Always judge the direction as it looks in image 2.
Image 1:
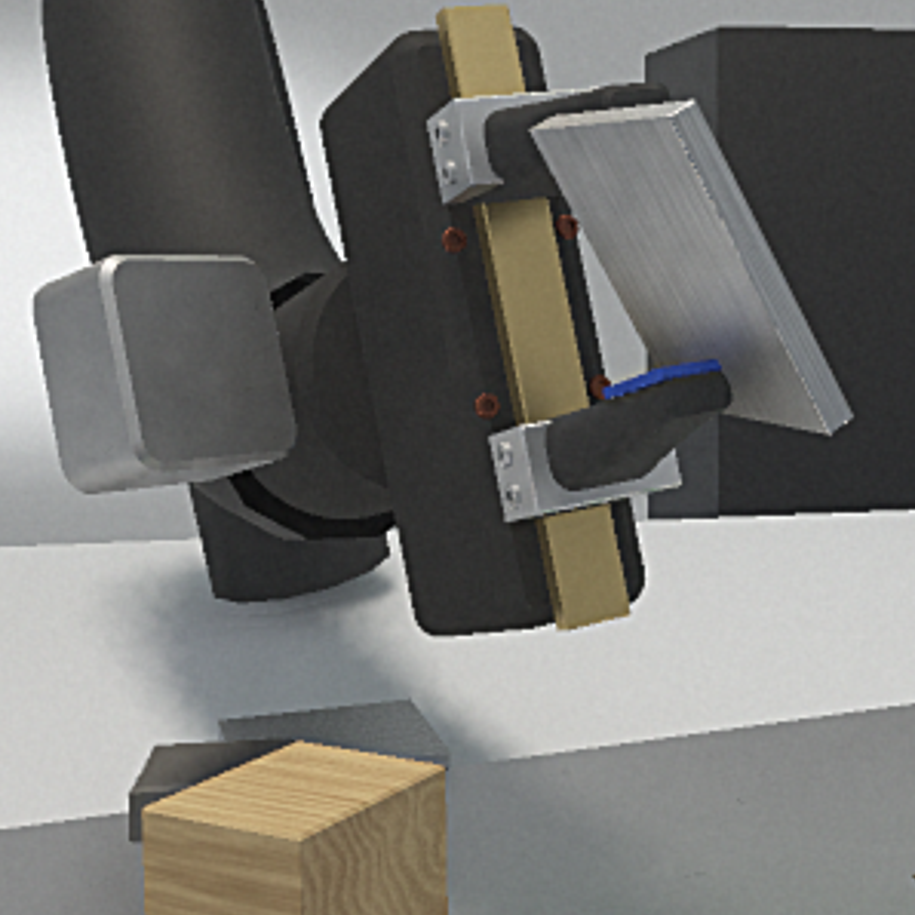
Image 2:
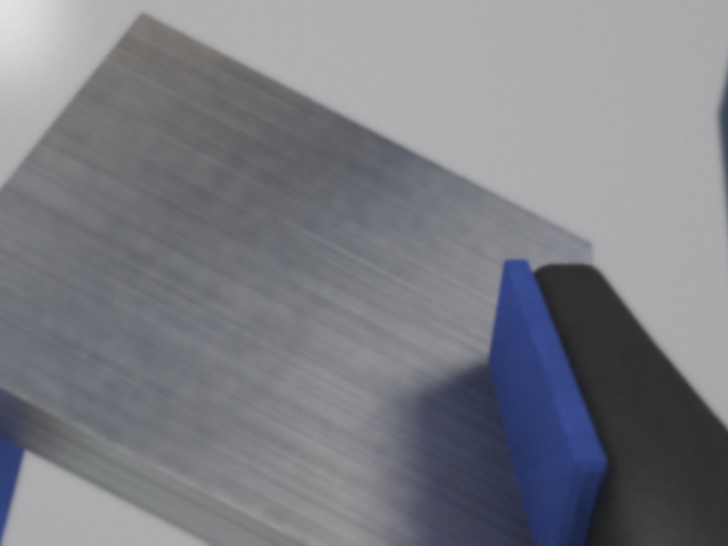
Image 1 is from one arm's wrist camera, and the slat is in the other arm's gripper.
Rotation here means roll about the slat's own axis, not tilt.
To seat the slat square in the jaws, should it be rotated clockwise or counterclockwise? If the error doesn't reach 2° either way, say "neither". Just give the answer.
Counterclockwise
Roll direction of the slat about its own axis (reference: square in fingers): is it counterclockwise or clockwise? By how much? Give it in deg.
23° clockwise
